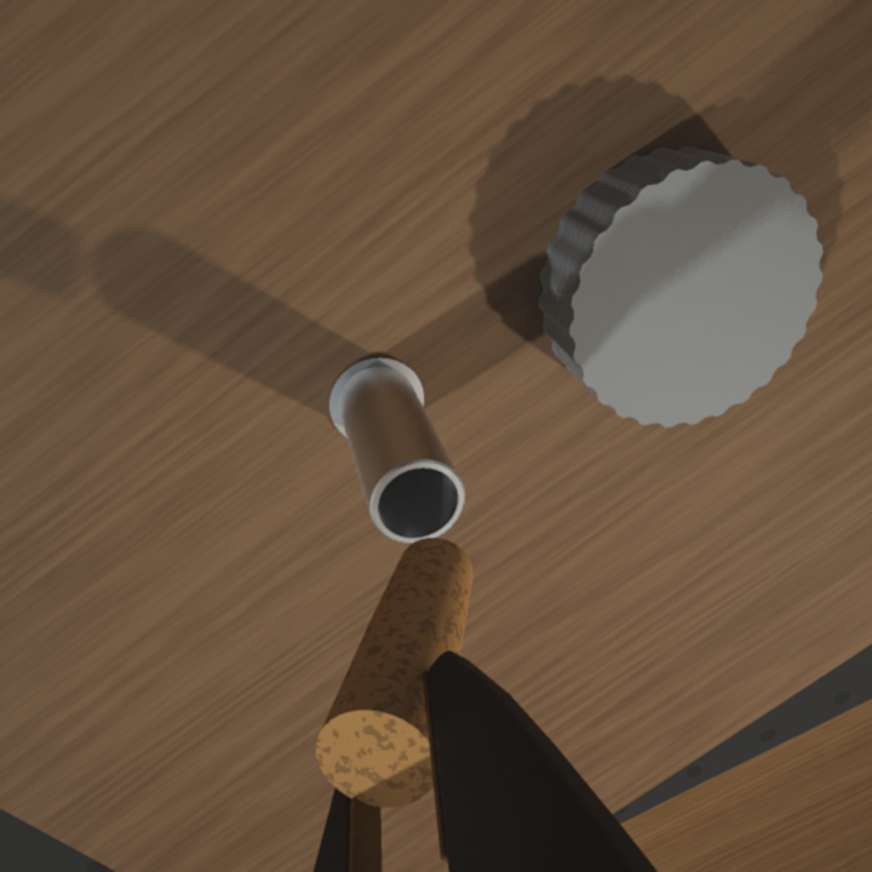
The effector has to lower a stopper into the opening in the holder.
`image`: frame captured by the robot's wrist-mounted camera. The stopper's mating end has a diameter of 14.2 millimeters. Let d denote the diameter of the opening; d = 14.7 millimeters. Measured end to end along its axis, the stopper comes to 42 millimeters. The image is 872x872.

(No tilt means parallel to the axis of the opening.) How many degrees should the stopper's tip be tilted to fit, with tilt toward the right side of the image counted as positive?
-20.6°
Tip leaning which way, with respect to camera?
Away from the camera.
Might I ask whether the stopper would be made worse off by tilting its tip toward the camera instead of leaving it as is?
No
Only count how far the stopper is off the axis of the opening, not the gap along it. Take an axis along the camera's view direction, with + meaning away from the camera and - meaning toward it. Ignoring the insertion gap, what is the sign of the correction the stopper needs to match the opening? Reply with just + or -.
-
